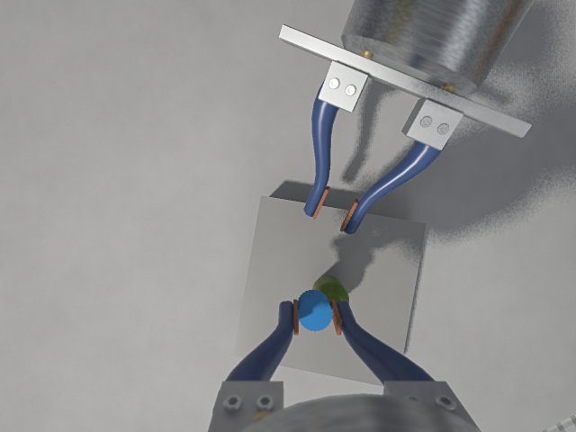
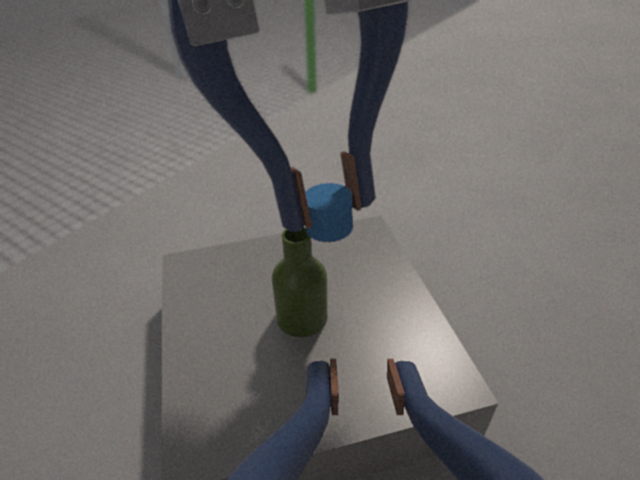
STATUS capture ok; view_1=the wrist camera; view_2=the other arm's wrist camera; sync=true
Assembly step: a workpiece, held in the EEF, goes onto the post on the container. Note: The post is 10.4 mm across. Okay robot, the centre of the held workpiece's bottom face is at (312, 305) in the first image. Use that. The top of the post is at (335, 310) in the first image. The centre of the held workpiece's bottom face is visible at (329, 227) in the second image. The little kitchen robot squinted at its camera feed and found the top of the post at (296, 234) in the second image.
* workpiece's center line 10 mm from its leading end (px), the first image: (314, 311)
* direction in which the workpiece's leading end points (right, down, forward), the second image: [0.09, 0.78, 0.62]
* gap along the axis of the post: 0.7 mm
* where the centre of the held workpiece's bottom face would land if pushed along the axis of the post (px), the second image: (329, 229)
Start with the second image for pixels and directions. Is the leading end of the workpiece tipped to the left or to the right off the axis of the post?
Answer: right
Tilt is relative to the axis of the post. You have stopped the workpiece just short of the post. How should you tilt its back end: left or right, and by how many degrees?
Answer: Right, 3.9°
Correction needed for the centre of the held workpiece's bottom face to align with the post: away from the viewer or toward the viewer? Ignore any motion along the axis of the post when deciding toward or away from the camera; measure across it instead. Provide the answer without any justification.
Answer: toward
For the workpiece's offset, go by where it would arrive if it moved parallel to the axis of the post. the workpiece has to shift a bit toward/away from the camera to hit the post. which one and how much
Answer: toward, 2.2 mm
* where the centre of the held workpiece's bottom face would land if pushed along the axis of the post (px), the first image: (312, 304)
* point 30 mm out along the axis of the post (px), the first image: (343, 331)
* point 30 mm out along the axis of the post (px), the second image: (291, 158)
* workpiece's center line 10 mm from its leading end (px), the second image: (327, 204)
